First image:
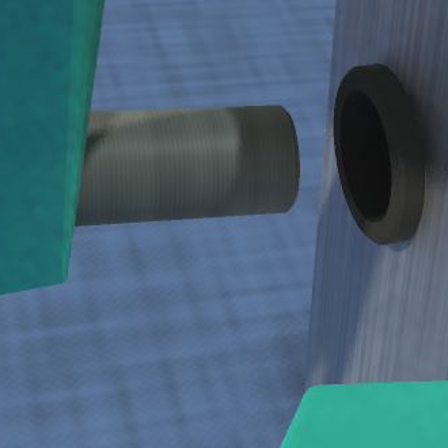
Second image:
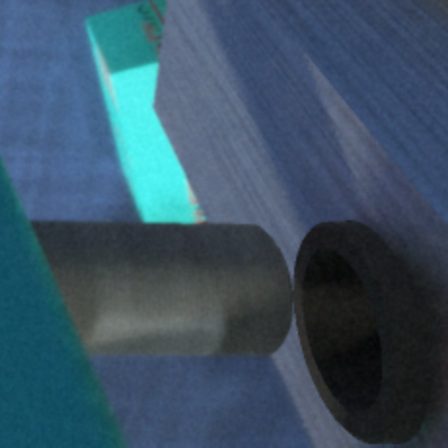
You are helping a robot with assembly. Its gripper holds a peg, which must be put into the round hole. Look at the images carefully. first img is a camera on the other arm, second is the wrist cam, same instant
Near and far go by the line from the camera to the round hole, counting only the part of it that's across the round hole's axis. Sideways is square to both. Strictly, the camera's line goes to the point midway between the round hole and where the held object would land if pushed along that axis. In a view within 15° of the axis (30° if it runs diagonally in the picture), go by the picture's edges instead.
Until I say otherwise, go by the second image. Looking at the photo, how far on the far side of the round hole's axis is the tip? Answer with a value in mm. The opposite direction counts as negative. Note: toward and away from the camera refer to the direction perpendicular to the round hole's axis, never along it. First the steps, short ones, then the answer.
The second image: tip at [263, 288], round hole at [338, 328]
The first image: tip at [287, 158], round hole at [364, 156]
Let g be the gap along the axis, d the offset away from the second image's camera, and s the offset downward in the second image
s ≈ -3.4 mm
In the second image it looks 5.2 mm out along the axis: 0.9 g + 0.43 d + 0.01 s = 5.2
In the first image it looks -1.0 mm across the axis (down is positive): 0.98 d - 0.21 s = -1.0
Solving: g = 6.7 mm, d = -1.7 mm
Answer: -1.7
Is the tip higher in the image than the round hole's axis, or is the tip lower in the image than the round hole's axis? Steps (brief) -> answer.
Tip at [263, 288], round hole at [338, 328]
Gap along the axis ≈ 6.6 mm
Pushed straight in, it lands at [339, 285]
Its miss has a component of 43.4 px up in the image
Scale that way ≈ 12.65 px/mm
Offset = 43.4 / 12.65 = 3.4 mm
Answer: higher
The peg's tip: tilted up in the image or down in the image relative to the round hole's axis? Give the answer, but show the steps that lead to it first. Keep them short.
Tip at [263, 288]
10 mm back along its center line: [150, 286]
If it were straight, that would be at [147, 292]
The difference has a component of 4.9 px up in the image
At about 12.57 px/mm, that's 4.9 / 12.57 = 0.4 mm
Its rear end leans asin(0.4 / 10) = 2° that way, so its tip points down in the image
Answer: down
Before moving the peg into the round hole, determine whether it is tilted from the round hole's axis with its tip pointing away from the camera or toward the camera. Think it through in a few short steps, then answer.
If it were straight, the peg would be seen about 68° from end-on
It's seen about 62° from end-on
Its rear end leans 68 - 62 = 6° toward the camera, so its tip points away from the camera
Answer: away
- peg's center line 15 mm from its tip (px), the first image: [131, 166]
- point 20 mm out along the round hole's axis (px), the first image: [162, 187]
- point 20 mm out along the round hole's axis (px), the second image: [108, 336]
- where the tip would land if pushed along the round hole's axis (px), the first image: [350, 149]
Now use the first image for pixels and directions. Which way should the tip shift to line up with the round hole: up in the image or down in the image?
down
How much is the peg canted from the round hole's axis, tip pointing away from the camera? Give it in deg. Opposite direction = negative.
-3
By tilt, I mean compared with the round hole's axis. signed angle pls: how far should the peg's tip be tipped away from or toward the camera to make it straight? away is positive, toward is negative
+3°
